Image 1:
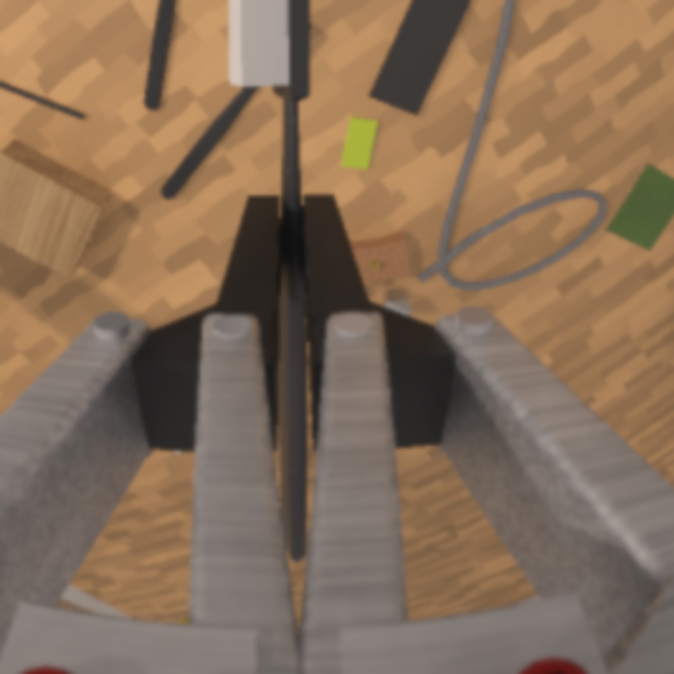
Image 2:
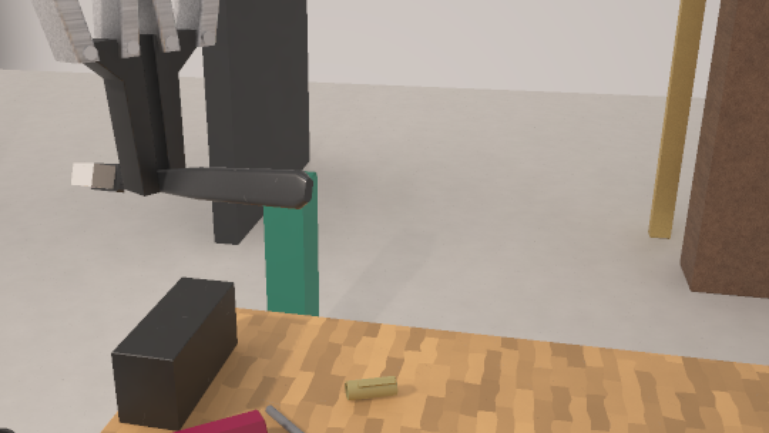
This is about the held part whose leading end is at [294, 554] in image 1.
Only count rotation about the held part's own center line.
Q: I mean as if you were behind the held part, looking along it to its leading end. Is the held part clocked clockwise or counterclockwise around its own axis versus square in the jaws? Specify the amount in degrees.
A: Counterclockwise, 19°

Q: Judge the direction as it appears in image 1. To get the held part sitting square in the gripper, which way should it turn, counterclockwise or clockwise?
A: Clockwise

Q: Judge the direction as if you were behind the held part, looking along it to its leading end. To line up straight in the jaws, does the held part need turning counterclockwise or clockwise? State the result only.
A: Clockwise

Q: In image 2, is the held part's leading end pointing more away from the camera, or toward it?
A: Toward
